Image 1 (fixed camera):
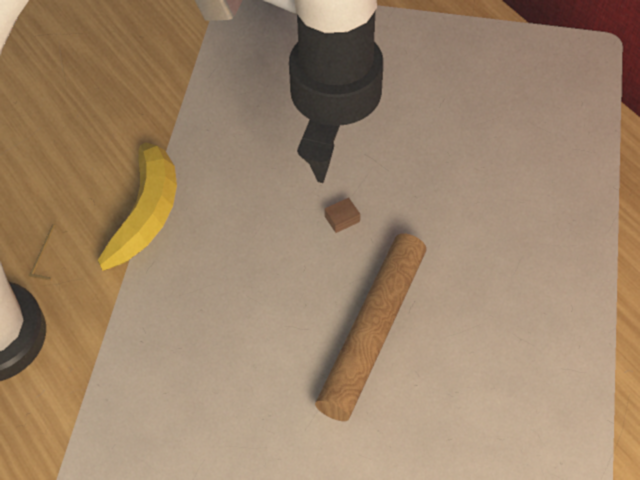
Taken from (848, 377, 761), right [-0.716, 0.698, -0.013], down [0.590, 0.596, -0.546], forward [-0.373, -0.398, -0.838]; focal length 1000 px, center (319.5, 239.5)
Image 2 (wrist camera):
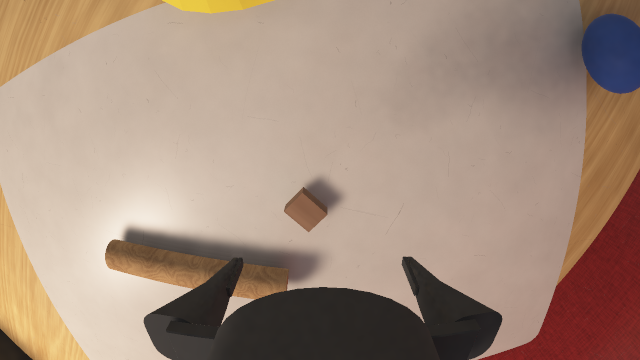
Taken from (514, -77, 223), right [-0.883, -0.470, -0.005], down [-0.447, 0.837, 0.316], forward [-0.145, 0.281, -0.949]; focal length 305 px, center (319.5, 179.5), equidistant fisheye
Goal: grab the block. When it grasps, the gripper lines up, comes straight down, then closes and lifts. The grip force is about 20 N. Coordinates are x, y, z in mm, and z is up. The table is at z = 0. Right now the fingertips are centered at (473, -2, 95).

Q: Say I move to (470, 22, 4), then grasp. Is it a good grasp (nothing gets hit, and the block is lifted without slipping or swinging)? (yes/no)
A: no

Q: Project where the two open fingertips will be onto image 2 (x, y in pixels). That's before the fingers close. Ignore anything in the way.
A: (261, 221) and (361, 221)

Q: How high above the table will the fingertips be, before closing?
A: 4 mm

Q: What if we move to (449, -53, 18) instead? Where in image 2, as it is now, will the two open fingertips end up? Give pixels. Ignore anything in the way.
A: (329, 158) and (439, 159)

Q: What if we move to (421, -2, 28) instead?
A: (328, 239) and (434, 236)

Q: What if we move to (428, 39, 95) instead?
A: (287, 338) and (419, 333)

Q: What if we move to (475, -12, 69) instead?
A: (257, 221) and (399, 220)
